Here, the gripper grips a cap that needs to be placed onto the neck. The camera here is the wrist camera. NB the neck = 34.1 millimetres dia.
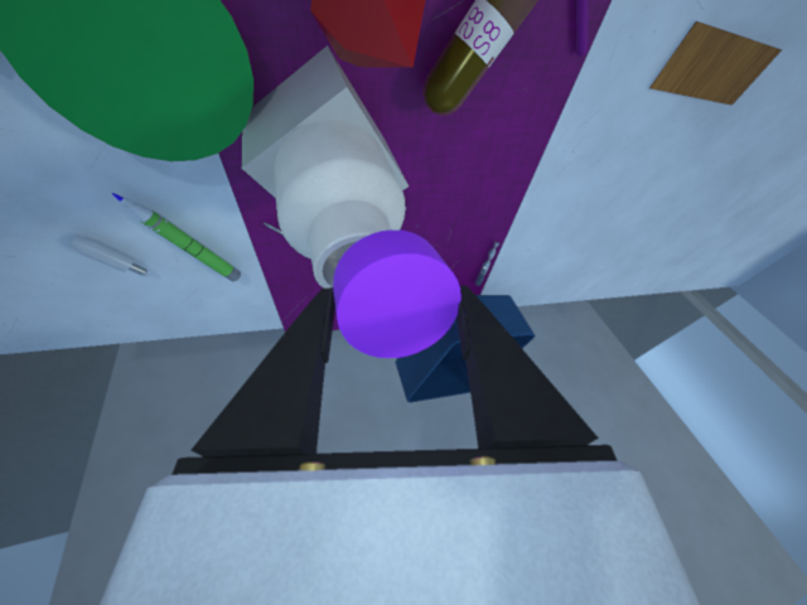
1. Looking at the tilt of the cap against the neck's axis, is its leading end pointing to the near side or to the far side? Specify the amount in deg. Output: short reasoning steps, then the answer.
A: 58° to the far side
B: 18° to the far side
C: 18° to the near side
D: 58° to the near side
If it were straight, the cap would be seen about 51° from end-on
It's seen about 33° from end-on
Its rear end leans 51 - 33 = 18° to the near side, so its leading end points to the far side
Final answer: B
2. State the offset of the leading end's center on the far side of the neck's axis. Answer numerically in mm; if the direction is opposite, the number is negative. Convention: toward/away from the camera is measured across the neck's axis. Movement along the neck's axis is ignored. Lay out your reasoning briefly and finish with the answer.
Leading end at (389, 281), neck at (359, 268)
Gap along the axis ≈ 12.9 mm
Pushed straight on, it lands at (380, 256)
Its miss has a component of 5.0 px to the near side
Scale that way ≈ 1.79 px/mm
Offset = 5.0 / 1.79 = 2.8 mm
Final answer: -2.8
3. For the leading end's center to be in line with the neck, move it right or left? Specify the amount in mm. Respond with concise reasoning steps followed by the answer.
Leading end at (389, 281), neck at (359, 268)
Gap along the axis ≈ 12.9 mm
Pushed straight on, it lands at (380, 256)
Its miss has a component of 23.6 px right
Scale that way ≈ 2.62 px/mm
Offset = 23.6 / 2.62 = 9.0 mm
Final answer: Left, 9.0 mm
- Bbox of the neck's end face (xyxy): [315, 235, 399, 295]
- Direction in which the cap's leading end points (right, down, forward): [-0.24, -0.54, 0.81]
